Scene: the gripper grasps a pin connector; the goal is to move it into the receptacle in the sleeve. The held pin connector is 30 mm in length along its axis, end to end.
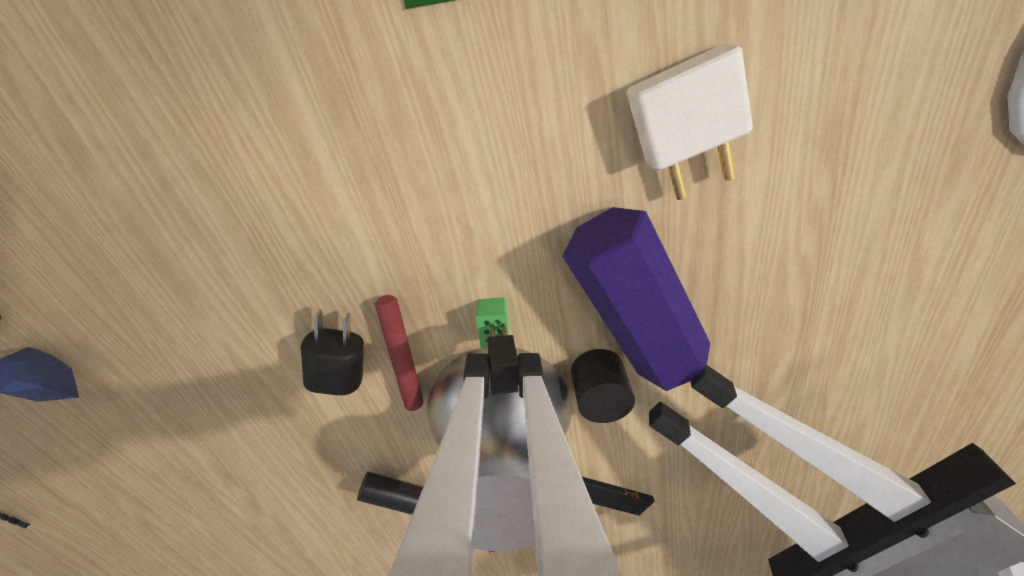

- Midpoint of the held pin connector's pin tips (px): (498, 333)
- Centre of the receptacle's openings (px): (492, 331)
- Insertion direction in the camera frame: [-0.02, -0.53, 0.85]
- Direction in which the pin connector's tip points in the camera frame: [-0.12, -0.53, 0.84]
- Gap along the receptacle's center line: 0.5 mm
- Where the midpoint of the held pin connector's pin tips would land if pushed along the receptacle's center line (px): (498, 333)
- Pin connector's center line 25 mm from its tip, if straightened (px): (497, 372)
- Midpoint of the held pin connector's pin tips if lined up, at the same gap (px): (492, 332)

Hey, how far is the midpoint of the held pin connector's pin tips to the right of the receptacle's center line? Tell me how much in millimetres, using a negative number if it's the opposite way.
2.4

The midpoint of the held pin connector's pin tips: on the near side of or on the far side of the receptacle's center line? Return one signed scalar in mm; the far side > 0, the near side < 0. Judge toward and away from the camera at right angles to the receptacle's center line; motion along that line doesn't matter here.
0.8

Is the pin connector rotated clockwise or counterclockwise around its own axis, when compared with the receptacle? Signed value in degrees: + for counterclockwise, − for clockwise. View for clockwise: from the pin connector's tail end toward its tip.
-4.6
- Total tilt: 5.6°
